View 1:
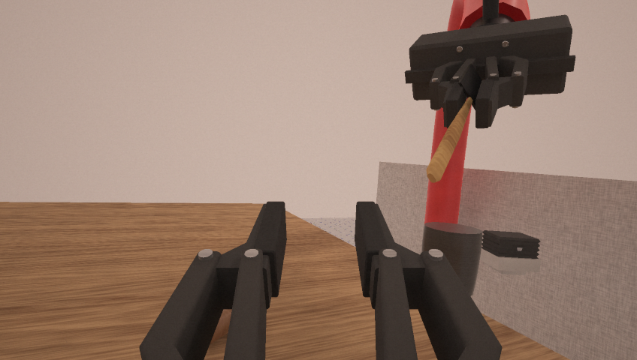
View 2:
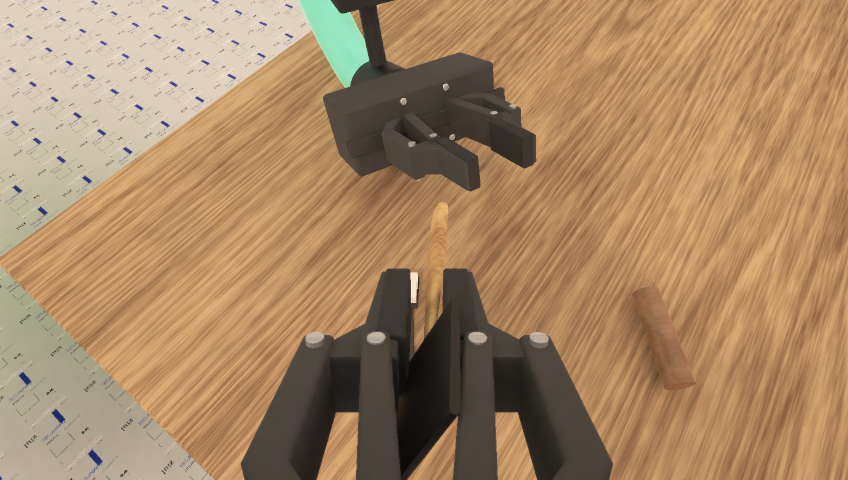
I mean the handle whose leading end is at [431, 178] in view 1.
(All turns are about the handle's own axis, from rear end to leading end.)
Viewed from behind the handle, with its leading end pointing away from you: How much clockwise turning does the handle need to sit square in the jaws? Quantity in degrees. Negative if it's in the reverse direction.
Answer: -28

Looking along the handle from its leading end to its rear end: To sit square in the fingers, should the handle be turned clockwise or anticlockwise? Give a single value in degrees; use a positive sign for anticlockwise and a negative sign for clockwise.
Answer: -28
